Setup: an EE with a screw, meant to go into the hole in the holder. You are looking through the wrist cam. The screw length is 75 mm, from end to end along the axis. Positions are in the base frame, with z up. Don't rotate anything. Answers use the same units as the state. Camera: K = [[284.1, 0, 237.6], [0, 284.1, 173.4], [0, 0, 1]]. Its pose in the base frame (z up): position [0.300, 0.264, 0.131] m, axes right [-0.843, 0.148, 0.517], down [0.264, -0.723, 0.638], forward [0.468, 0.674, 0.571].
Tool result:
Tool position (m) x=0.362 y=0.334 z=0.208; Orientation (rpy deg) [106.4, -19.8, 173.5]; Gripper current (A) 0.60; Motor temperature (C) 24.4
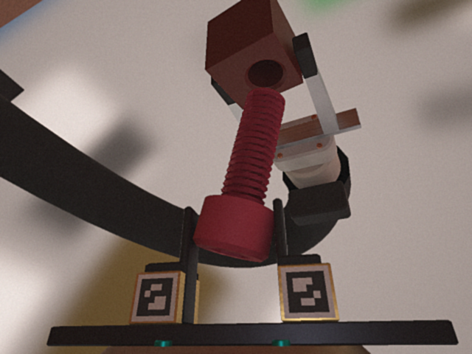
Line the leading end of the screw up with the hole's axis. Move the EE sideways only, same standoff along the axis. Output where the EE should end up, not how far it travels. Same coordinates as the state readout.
x=0.366 y=0.337 z=0.218
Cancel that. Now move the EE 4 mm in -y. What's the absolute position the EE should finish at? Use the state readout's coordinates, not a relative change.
x=0.362 y=0.330 z=0.208
